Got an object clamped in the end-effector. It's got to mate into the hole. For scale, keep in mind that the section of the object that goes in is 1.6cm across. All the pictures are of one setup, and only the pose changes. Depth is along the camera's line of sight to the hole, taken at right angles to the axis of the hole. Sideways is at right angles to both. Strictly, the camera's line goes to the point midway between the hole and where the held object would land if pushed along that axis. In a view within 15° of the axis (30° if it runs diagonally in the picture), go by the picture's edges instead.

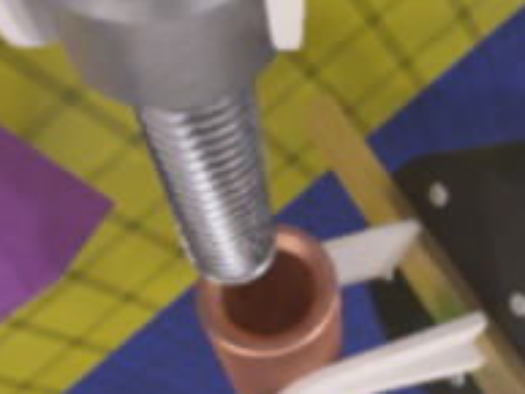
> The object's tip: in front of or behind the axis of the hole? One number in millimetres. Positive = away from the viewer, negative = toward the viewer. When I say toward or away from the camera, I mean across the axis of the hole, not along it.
7.5

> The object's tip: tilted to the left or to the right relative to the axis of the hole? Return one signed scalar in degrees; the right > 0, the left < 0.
-2
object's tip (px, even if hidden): [233, 245]
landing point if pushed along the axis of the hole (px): [236, 256]

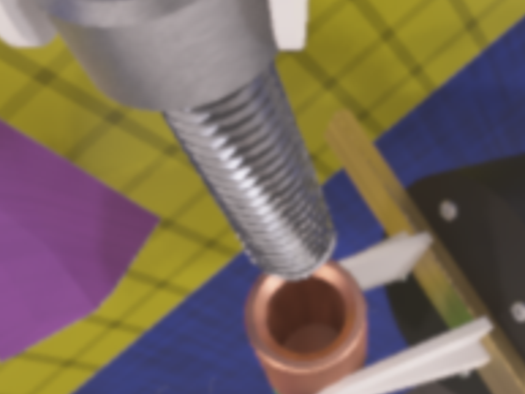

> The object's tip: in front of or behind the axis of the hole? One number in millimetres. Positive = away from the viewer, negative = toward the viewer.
3.5

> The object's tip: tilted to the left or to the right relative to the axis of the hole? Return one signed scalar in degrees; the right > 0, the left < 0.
7
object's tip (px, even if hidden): [293, 241]
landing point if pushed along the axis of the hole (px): [304, 294]

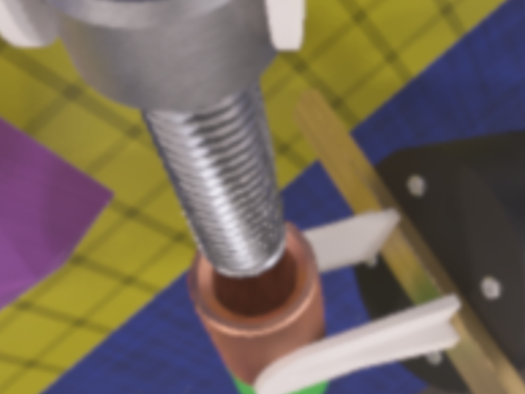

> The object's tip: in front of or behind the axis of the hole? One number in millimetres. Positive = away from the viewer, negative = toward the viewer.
0.1

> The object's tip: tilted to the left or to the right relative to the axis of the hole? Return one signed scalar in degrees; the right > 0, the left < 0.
0
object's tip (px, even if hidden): [243, 237]
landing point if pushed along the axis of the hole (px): [254, 270]

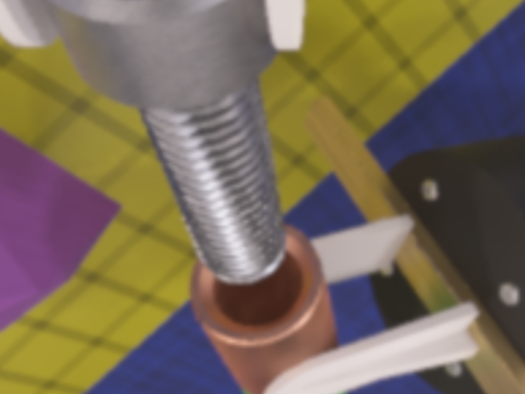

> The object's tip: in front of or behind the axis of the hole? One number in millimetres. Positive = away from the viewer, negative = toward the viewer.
2.0

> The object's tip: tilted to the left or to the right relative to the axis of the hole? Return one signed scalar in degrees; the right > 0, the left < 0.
-2
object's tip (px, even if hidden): [243, 244]
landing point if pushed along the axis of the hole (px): [253, 269]

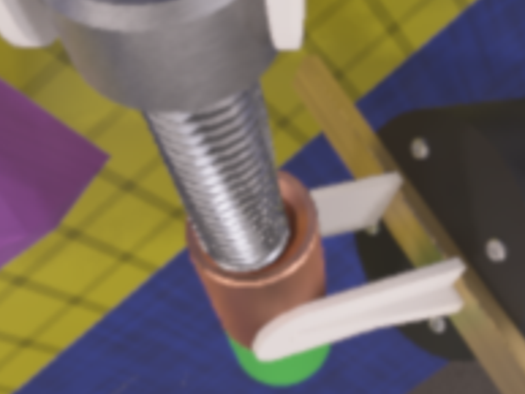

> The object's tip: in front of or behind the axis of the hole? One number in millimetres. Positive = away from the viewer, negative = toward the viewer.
-4.6

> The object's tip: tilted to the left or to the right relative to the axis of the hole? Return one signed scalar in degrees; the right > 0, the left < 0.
0
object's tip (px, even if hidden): [245, 232]
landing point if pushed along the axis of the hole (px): [248, 245]

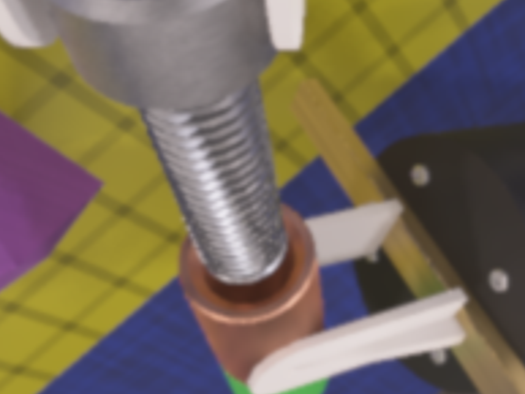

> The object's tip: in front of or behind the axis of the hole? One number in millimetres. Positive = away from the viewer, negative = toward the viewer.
0.0

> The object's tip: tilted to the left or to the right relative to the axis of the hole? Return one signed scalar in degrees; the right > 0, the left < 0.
0
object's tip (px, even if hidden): [243, 244]
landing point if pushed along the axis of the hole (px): [247, 256]

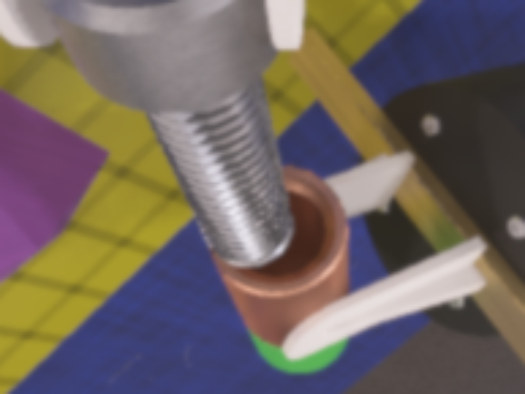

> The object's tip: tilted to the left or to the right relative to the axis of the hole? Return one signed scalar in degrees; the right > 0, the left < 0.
0
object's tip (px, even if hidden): [250, 228]
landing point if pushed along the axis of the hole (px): [250, 230]

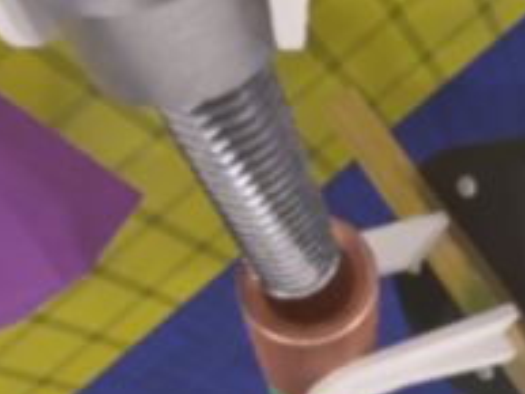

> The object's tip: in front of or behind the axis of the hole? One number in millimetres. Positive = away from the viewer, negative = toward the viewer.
1.7

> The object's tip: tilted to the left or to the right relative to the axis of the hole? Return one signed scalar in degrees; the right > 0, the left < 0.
8
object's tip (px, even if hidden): [296, 259]
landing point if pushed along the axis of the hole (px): [297, 267]
